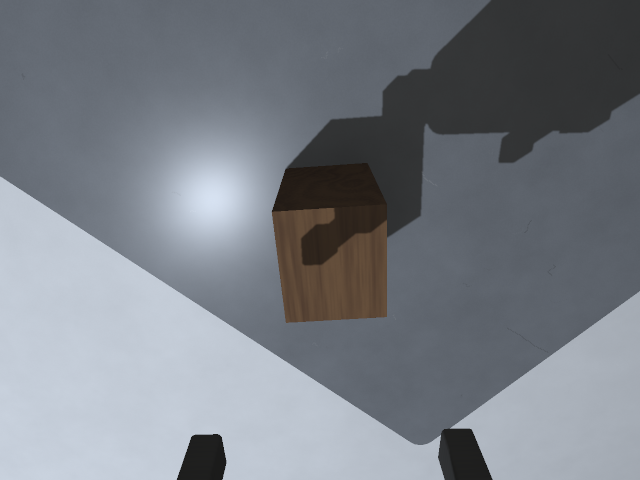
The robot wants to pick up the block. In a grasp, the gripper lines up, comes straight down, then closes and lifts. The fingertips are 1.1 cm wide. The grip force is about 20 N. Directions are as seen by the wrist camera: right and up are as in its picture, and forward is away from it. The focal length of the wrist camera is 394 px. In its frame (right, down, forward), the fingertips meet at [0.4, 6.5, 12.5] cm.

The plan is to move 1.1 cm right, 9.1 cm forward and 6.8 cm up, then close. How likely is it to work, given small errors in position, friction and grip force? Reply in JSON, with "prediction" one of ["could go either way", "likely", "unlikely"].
{"prediction": "could go either way"}

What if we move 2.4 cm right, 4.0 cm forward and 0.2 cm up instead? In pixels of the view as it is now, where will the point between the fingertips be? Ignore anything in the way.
[385, 390]
